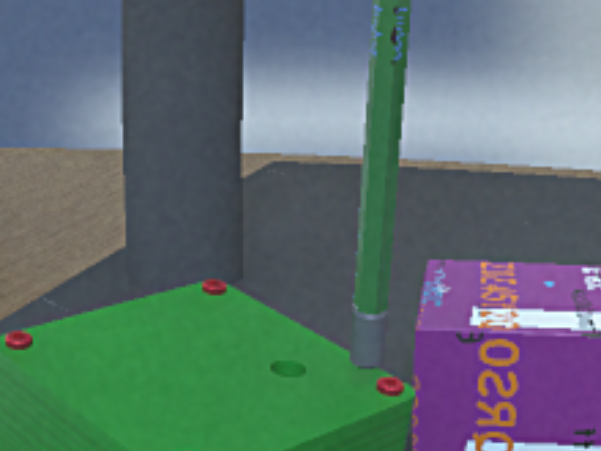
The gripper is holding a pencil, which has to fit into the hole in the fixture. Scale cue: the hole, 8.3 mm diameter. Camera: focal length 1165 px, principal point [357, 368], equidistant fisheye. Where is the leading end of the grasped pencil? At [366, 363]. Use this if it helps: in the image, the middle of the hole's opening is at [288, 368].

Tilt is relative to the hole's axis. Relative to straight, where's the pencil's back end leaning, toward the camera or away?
It's leaning toward the camera.

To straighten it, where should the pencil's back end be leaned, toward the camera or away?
It should be leaned away from the camera.

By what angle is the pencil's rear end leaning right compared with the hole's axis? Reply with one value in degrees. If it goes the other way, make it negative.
-4.7
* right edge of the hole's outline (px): [306, 371]
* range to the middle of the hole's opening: 26.3 cm
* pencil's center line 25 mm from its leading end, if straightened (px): [383, 259]
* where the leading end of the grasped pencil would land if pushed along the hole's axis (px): [363, 383]
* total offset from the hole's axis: 17.2 mm
